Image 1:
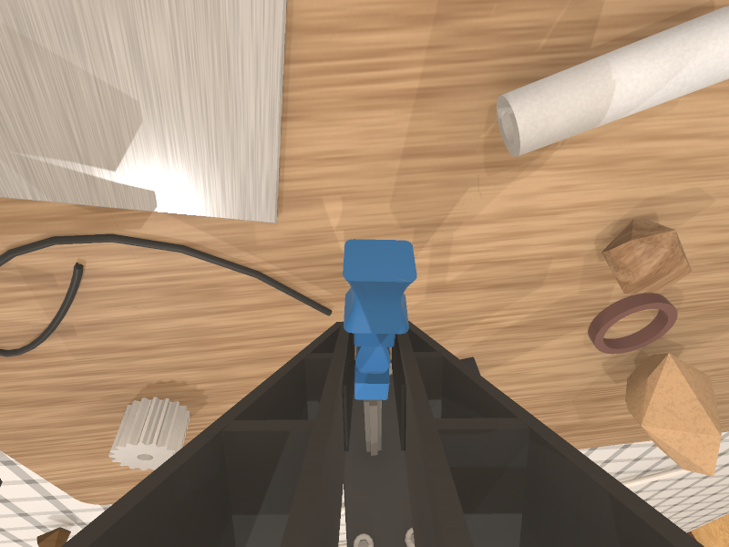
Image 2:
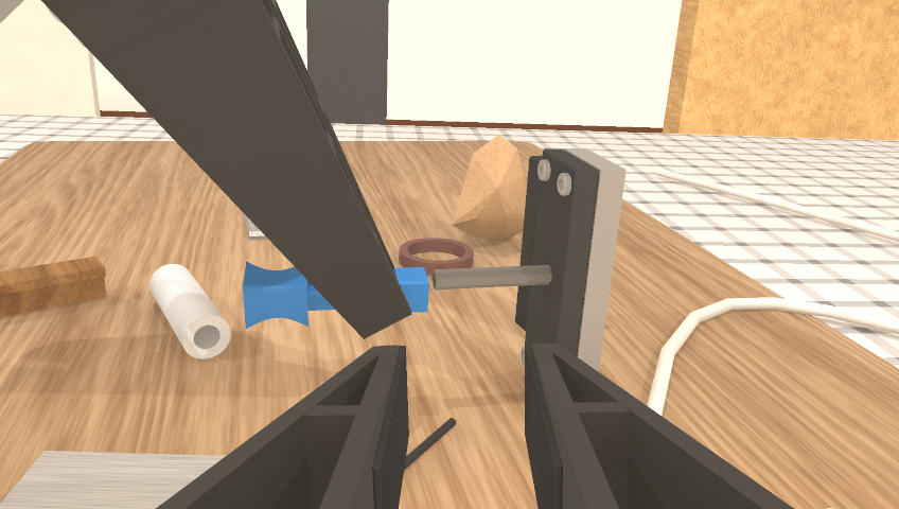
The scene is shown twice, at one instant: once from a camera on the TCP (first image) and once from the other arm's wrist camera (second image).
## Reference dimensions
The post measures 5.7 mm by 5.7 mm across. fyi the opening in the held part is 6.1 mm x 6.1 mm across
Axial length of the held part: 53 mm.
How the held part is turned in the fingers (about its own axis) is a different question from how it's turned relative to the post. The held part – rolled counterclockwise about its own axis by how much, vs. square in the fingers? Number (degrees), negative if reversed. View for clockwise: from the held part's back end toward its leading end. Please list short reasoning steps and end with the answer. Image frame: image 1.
Across its leading end, its midline runs from (354, 385) to (387, 385)
Square in the fingers, that would run from (354, 385) to (387, 385)
So it's rolled about 0°
Answer: 0
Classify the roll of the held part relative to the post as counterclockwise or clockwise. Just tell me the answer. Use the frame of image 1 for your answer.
Clockwise
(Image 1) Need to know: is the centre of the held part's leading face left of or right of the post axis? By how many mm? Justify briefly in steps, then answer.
Leading end at (370, 385), post at (372, 397)
Gap along the axis ≈ 2.4 mm
Pushed straight on, it lands at (371, 389)
Its miss has a component of 1.2 px left
Scale that way ≈ 3.06 px/mm
Offset = 1.2 / 3.06 = 0.4 mm
Answer: Left, 0.4 mm
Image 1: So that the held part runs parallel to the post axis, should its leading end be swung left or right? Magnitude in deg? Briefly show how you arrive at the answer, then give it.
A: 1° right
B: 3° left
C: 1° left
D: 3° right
Leading end at (370, 385)
50 mm back along its center line: (378, 269)
If it were straight, that would be at (368, 271)
The difference has a component of 10.6 px right
At about 4.19 px/mm, that's 10.6 / 4.19 = 2.5 mm
Its back end leans asin(2.5 / 50) = 3° that way, so its leading end points left
Answer: D
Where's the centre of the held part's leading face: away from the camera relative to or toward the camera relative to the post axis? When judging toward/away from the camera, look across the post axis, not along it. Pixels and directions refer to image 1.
Away
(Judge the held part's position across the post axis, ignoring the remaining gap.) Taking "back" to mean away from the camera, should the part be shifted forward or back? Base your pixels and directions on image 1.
forward
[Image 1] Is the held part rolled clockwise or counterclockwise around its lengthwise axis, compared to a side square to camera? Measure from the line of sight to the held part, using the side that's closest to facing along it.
Counterclockwise
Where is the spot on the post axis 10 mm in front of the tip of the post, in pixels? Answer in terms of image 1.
(372, 380)
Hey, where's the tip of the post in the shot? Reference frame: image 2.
(434, 279)
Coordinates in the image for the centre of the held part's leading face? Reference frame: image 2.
(426, 289)
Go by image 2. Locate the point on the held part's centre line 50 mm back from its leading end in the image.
(257, 294)
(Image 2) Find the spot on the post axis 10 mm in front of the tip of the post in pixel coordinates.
(401, 281)
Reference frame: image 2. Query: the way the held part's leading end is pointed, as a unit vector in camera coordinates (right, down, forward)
[0.98, -0.02, 0.18]
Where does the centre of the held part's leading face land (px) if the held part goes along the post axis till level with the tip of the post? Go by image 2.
(433, 289)
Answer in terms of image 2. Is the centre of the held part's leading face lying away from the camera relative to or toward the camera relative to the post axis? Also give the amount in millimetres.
Away, 1.1 mm
